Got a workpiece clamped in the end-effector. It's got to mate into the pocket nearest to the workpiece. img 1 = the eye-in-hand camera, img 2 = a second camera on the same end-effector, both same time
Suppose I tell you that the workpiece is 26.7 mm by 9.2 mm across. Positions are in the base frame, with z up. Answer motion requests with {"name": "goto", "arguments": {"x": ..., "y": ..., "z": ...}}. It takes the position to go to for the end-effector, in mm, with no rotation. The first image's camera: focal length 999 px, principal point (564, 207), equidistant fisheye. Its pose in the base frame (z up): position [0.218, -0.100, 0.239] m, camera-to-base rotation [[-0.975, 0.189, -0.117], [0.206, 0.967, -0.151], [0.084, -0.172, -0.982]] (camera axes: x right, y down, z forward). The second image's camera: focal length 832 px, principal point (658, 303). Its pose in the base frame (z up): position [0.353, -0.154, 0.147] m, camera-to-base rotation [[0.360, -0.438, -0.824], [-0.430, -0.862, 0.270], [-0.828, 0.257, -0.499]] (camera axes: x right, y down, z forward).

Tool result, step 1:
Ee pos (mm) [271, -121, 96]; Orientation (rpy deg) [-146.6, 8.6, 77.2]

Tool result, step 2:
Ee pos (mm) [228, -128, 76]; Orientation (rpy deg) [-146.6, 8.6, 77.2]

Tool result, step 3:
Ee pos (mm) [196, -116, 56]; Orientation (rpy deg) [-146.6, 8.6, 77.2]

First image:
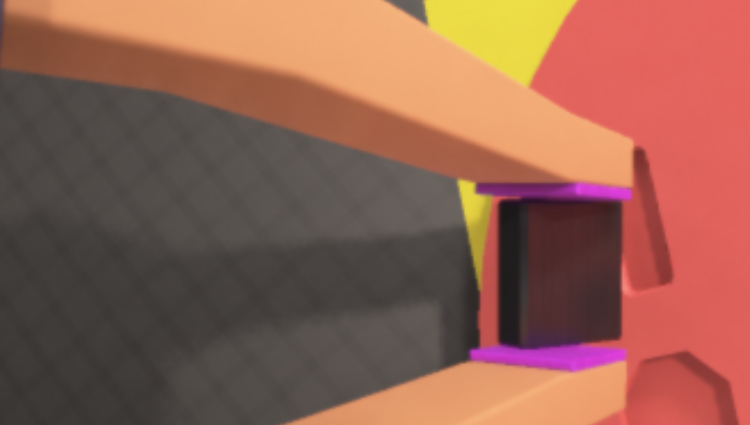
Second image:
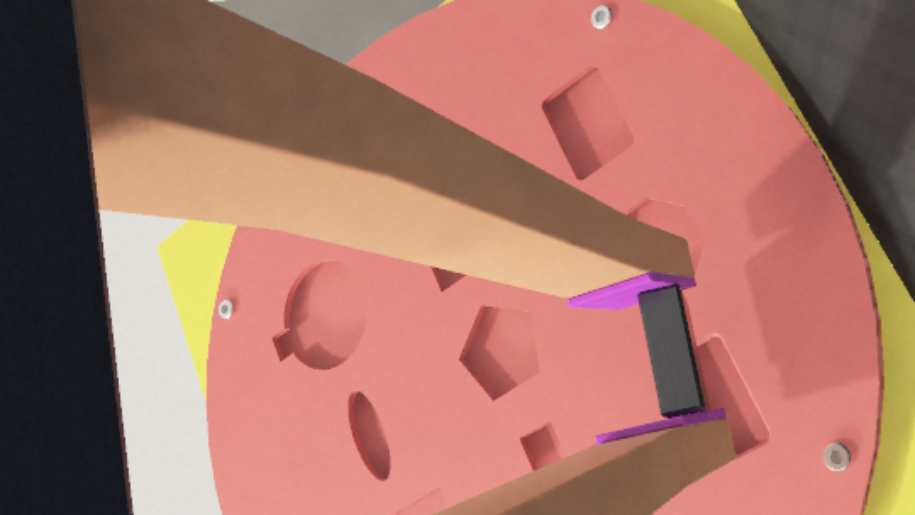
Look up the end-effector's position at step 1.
[271, -121, 96]
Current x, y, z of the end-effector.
[196, -116, 56]
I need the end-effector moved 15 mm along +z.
{"name": "goto", "arguments": {"x": 196, "y": -116, "z": 71}}
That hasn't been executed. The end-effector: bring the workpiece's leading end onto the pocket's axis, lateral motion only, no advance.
{"name": "goto", "arguments": {"x": 197, "y": -126, "z": 55}}
